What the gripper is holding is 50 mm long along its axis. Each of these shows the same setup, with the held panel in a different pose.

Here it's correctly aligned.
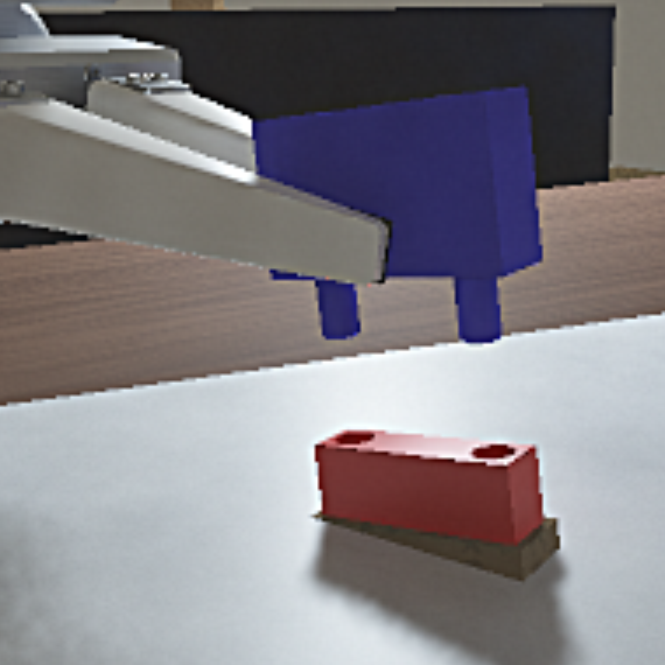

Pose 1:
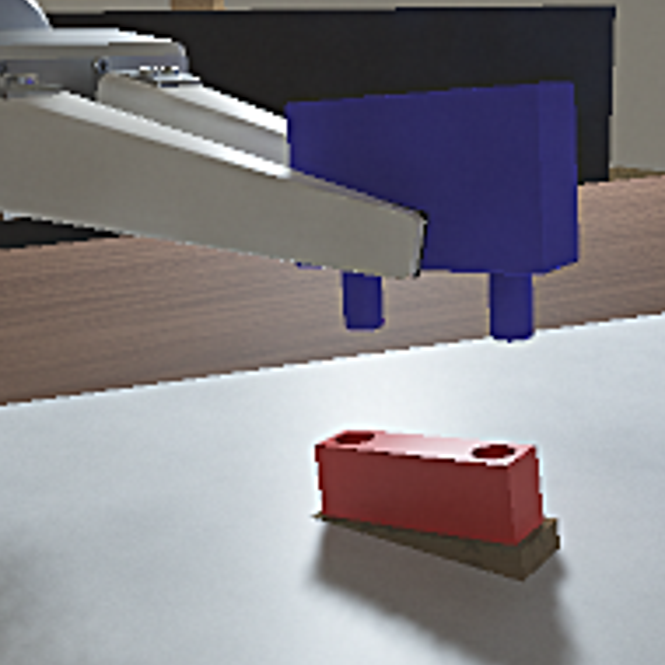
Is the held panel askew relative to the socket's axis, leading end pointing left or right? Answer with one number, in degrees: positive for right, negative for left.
-3

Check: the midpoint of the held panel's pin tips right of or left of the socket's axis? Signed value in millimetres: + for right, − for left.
+6

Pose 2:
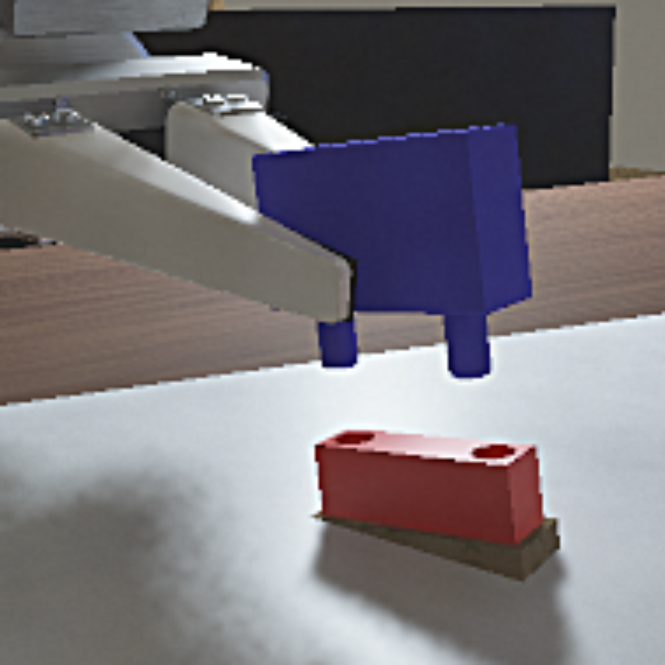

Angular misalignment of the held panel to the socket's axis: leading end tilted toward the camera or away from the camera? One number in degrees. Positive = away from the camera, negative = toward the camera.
-1

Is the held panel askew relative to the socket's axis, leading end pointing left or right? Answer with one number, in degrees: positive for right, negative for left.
0

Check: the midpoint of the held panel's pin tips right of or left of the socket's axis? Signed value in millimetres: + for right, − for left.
-2

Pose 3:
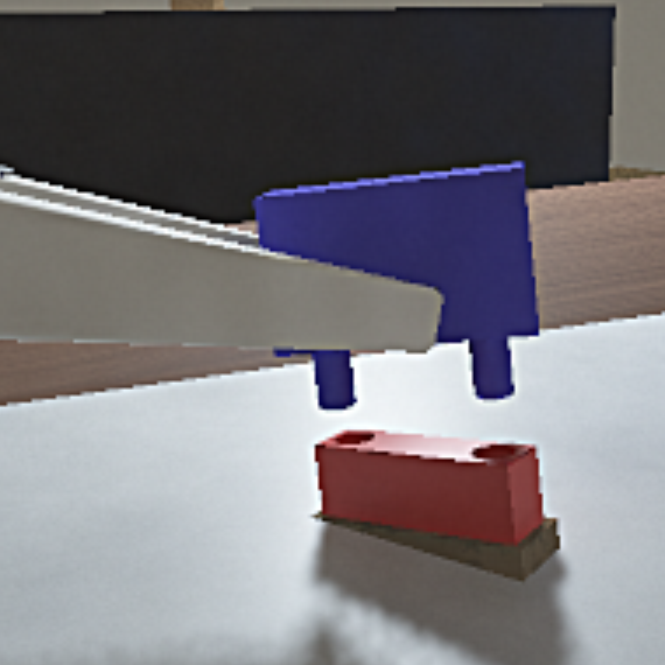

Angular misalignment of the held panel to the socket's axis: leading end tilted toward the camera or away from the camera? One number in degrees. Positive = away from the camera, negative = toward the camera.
0

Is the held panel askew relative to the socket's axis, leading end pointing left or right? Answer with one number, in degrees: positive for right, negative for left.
0

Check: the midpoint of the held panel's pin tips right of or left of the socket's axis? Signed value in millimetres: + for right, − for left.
0

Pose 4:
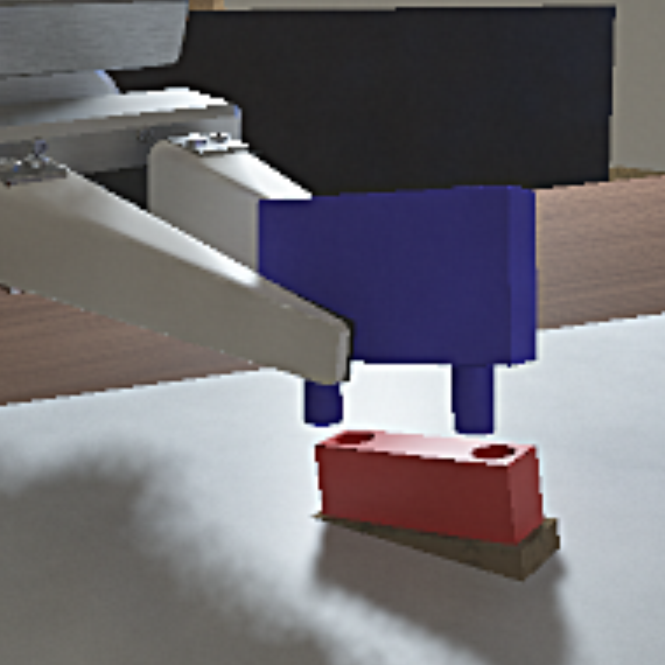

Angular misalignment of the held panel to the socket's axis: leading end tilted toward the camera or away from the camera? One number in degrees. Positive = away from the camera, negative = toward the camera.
-9

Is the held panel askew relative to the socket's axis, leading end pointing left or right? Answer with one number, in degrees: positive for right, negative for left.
-6

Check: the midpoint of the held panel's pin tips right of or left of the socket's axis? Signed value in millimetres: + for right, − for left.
-5

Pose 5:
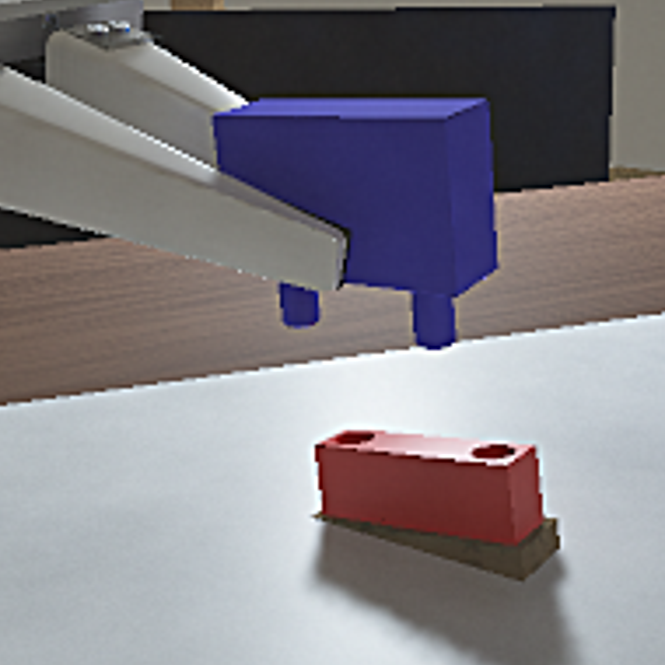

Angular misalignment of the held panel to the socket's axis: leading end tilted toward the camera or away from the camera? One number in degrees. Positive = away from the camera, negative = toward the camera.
+10

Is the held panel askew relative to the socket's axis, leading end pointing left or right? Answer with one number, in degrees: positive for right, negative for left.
-1

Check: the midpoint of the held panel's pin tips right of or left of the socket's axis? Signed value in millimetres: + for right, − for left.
-9

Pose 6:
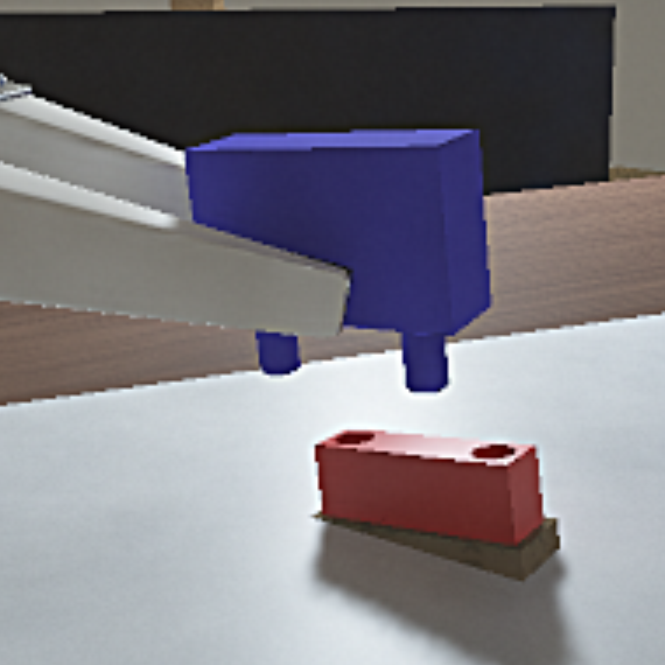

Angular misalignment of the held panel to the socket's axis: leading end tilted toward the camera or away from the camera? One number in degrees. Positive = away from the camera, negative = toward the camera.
+7

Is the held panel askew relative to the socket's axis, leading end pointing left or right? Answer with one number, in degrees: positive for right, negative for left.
-1

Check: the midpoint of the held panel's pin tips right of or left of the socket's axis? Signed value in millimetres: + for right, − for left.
-13

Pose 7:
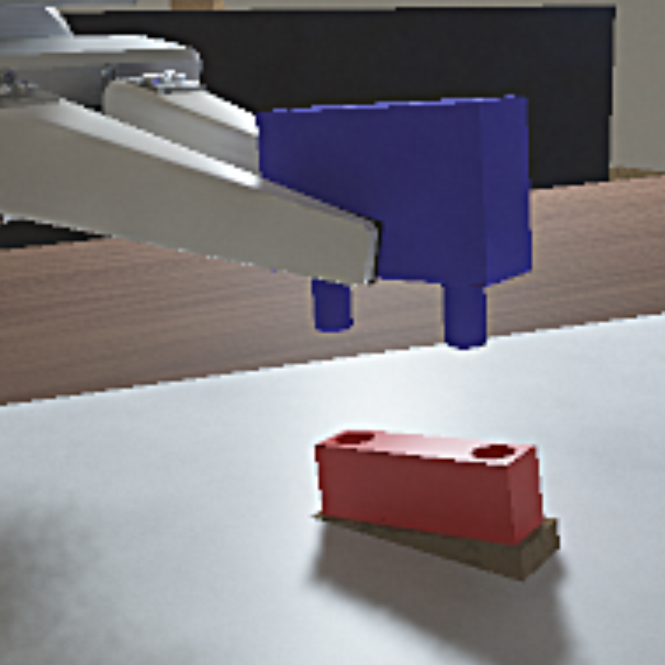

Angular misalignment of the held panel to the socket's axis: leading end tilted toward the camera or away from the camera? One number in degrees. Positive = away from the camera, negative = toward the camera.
+2

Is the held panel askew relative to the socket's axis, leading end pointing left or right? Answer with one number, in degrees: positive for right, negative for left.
-3

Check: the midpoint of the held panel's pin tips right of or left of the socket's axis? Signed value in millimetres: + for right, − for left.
-2
